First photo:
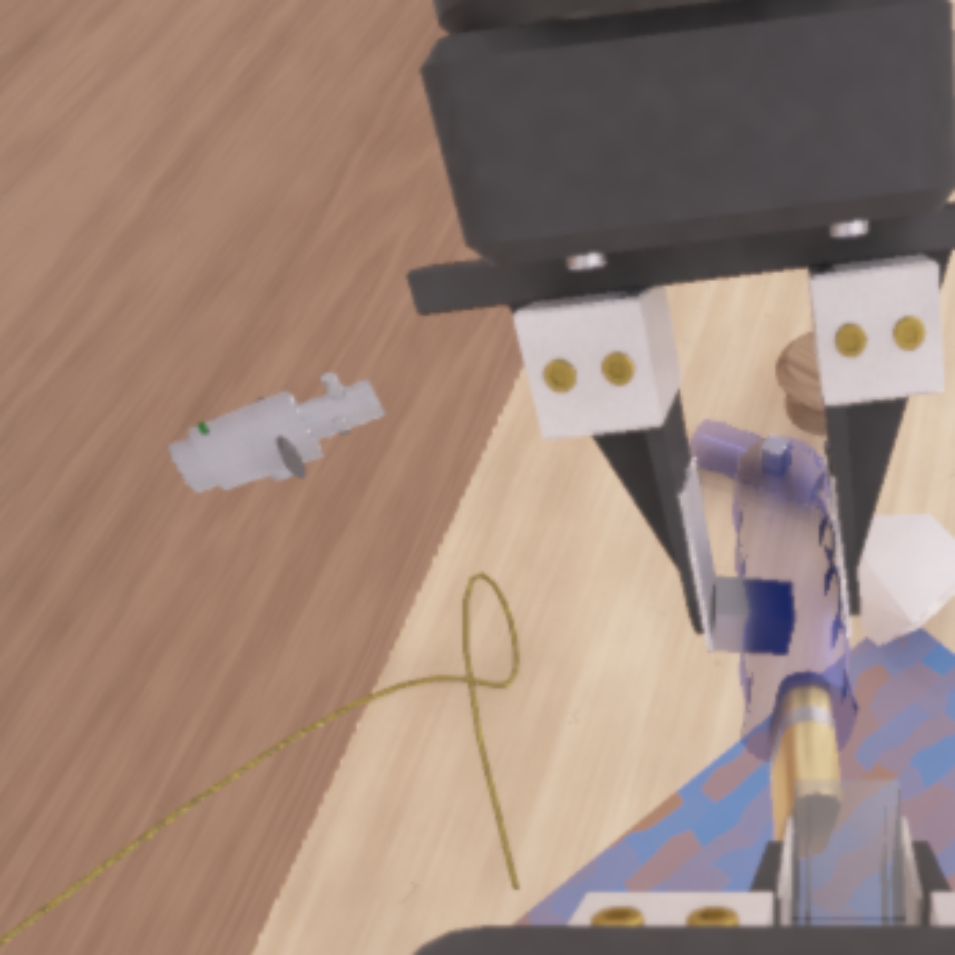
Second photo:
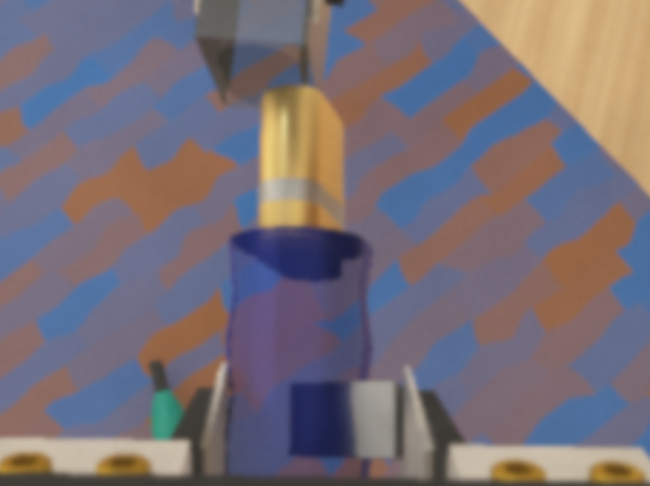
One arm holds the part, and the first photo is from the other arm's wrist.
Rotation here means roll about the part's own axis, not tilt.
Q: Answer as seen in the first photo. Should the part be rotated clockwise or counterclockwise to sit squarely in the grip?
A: Counterclockwise
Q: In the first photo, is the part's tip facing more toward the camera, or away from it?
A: Toward
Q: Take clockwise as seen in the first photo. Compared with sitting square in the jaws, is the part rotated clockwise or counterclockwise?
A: Clockwise
